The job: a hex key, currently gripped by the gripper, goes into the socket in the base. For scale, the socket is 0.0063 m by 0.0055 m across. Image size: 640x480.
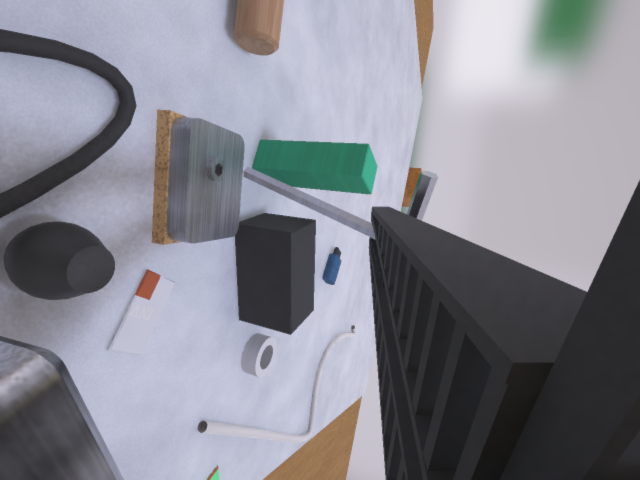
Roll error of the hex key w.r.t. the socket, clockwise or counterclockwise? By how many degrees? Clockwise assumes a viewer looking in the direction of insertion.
Hard to tell from this view: somewhere between 16° counterclockwise and 51° counterclockwise. A closer look or another angle would help.

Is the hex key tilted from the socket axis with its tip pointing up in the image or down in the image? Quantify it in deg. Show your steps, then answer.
Tip at (247, 172)
50 mm back along its center line: (343, 217)
If it were straight, that would be at (360, 182)
The difference has a component of 34.5 px down in the image
At about 2.62 px/mm, that's 34.5 / 2.62 = 13.2 mm
Its rear end leans asin(13.2 / 50) = 15° that way, so its tip points up in the image
Final answer: Up, 15°

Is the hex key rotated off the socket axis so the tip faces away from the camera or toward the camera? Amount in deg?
Away, 14°

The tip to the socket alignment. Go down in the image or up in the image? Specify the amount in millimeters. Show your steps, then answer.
Tip at (247, 172), socket at (218, 169)
Gap along the axis ≈ 14.0 mm
Pushed straight in, it lands at (218, 169)
Its miss has a component of 0.1 px up in the image
Scale that way ≈ 2.29 px/mm
Offset = 0.1 / 2.29 = 0.0 mm
Final answer: 0.0 mm

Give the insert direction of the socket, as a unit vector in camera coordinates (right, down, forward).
[-0.96, -0.13, 0.25]

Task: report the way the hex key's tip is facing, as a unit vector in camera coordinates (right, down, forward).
[-0.81, -0.42, 0.41]

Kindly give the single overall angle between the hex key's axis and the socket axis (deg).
21°
